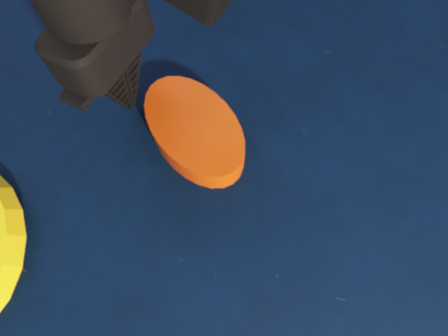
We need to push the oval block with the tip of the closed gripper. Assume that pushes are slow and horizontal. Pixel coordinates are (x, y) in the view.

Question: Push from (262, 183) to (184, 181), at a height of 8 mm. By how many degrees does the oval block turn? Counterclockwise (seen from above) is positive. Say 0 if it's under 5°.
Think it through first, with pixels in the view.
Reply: In the view, it goes mostly left.
The center of mass is at (194, 130).
The push's line passes below the center of mass.
Pushing left, below the center of mass, turns it clockwise.
Answer: -30
